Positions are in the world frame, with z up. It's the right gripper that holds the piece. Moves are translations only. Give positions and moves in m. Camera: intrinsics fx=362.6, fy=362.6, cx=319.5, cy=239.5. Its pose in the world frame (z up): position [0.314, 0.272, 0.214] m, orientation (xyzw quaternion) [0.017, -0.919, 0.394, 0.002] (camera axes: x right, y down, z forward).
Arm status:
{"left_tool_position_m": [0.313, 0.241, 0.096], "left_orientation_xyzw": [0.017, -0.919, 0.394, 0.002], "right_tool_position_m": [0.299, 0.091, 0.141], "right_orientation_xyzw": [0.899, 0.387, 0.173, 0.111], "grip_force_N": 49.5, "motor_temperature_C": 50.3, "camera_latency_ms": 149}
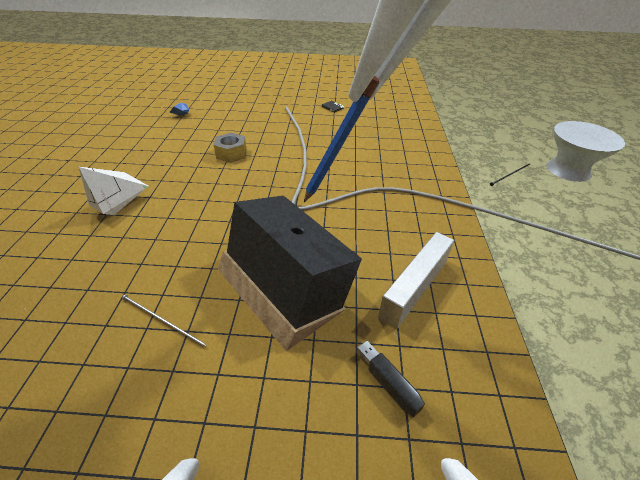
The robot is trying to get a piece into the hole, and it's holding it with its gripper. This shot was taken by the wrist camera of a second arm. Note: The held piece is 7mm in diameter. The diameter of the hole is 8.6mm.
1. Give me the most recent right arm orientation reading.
[0.899, 0.387, 0.173, 0.111]

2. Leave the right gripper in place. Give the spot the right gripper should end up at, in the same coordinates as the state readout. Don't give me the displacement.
[0.299, 0.091, 0.141]
